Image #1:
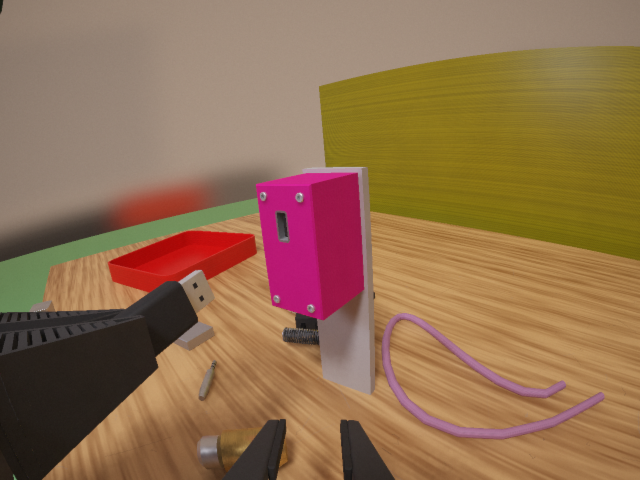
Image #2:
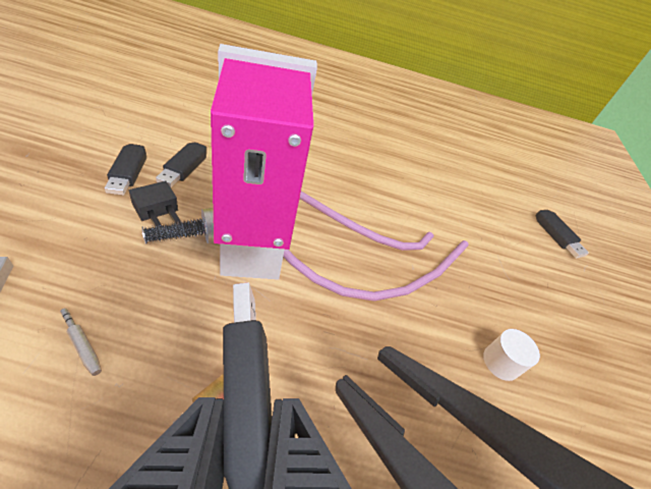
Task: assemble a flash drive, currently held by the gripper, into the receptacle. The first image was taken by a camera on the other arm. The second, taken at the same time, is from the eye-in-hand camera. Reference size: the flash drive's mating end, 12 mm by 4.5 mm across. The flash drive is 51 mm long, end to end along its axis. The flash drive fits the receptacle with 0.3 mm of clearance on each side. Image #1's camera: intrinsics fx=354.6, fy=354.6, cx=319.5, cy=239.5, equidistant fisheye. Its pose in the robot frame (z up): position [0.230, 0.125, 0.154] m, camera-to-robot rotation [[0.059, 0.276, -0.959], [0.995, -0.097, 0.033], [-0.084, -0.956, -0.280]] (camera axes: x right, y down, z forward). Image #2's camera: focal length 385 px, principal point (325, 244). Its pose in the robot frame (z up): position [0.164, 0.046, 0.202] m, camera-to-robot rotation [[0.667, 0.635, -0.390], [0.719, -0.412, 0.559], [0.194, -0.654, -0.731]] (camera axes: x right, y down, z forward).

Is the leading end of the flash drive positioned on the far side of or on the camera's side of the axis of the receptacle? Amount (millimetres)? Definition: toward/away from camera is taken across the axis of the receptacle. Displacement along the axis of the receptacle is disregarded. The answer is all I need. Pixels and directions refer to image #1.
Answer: 3.2 mm to the far side

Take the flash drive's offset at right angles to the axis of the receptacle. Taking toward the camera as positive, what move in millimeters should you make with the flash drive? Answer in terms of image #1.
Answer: 3.2 mm

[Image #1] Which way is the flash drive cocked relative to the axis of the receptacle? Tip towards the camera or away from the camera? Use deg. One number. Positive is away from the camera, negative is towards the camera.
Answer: 3

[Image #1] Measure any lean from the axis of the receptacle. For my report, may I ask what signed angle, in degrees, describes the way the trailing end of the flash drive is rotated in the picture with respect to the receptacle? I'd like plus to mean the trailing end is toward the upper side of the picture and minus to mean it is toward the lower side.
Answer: -10°

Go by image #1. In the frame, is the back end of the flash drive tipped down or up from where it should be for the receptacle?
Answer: down

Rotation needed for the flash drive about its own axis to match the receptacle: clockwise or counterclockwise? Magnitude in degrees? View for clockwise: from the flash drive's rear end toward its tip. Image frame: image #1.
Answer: 11° clockwise

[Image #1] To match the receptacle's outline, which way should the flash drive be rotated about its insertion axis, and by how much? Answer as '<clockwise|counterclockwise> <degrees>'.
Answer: clockwise 11

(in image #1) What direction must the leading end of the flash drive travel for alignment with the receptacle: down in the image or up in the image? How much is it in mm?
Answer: 9.6 mm up
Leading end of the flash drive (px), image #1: (205, 284)
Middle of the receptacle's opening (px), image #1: (282, 226)
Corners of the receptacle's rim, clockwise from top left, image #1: (276, 212), (285, 213), (288, 240), (279, 239)
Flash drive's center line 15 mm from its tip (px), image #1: (176, 305)
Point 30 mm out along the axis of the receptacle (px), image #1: (230, 246)
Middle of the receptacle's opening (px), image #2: (254, 167)
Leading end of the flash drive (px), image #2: (244, 292)
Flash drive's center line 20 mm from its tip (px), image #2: (247, 360)
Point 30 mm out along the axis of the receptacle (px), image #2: (247, 230)
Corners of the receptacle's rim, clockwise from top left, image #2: (247, 151), (263, 153), (260, 182), (246, 180)
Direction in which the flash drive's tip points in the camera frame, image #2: [-0.15, -0.84, 0.52]
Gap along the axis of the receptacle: 45.2 mm
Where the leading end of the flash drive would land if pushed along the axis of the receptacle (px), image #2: (254, 189)
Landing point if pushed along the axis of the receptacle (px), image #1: (285, 248)
